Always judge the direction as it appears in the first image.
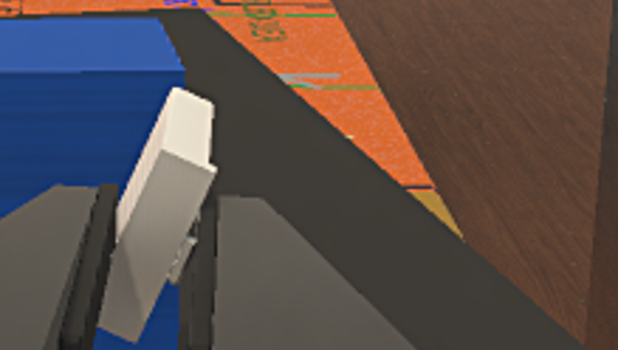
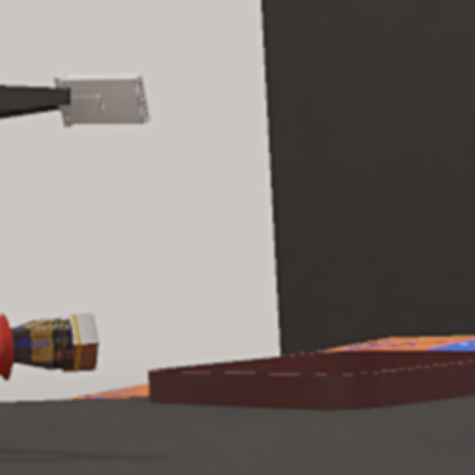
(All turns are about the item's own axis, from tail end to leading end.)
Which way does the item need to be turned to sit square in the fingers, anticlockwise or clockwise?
Anticlockwise
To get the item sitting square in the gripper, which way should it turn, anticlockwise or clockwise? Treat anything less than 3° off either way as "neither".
Anticlockwise
